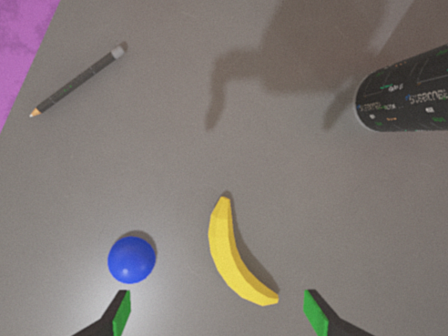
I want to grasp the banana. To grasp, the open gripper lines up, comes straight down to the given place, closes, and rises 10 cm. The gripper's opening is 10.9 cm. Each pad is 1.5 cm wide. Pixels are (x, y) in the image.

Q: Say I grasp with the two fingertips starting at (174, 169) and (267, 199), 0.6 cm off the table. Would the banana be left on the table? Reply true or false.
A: true
